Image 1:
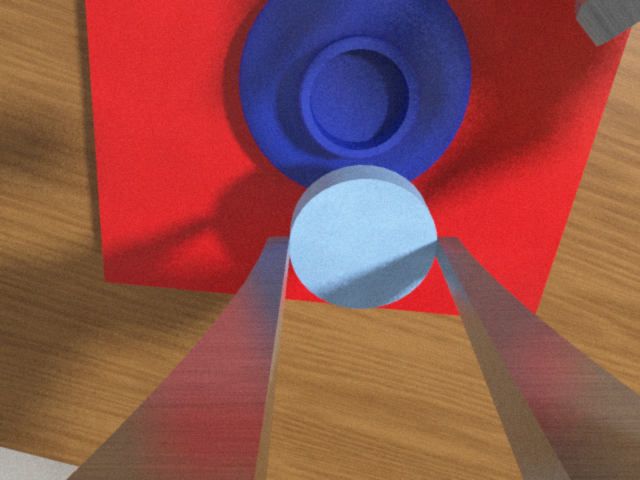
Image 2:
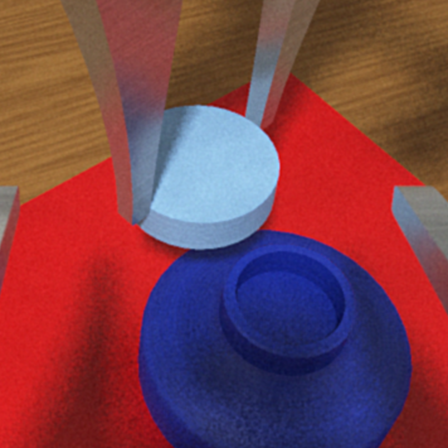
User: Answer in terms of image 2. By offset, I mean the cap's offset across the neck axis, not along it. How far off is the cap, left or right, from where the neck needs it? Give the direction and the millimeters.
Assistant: 33 mm left
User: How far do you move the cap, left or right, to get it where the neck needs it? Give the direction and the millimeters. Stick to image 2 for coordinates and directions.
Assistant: 33 mm right
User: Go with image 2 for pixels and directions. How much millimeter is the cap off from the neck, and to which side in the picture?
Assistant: 33 mm to the left
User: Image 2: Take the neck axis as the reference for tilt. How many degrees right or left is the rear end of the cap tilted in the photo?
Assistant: 3° left.
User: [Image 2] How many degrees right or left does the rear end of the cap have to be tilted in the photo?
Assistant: 3° right.
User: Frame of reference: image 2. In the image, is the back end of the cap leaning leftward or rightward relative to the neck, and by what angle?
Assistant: Leftward, 3°
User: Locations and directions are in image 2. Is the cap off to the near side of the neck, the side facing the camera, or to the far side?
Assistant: far
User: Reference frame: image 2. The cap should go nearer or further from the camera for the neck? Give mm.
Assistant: Nearer, 19 mm.
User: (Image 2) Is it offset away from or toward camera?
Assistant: Away
